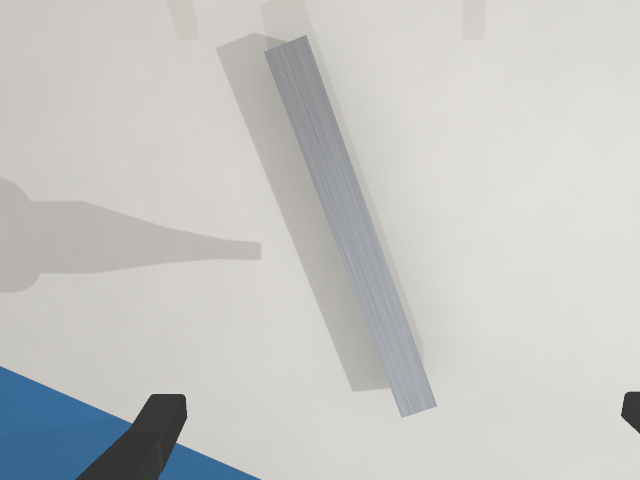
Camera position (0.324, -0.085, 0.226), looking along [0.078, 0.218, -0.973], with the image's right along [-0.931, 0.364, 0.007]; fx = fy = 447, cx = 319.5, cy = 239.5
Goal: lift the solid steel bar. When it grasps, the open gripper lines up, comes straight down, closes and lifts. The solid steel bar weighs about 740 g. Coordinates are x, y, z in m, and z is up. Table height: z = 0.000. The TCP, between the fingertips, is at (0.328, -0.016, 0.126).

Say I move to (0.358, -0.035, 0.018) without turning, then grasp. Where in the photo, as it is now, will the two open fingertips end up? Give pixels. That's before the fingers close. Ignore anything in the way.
(176, 260) and (402, 259)

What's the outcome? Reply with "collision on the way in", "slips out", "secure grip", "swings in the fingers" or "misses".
secure grip

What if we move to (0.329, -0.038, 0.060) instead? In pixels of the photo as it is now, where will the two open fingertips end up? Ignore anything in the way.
(208, 256) and (491, 255)

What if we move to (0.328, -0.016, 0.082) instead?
(223, 330) and (537, 329)

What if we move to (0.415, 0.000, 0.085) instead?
(18, 454) and (318, 452)

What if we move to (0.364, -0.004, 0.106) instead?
(114, 435) and (468, 433)

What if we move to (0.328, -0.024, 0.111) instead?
(189, 348) and (578, 346)

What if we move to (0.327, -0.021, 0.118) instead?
(187, 368) and (596, 367)
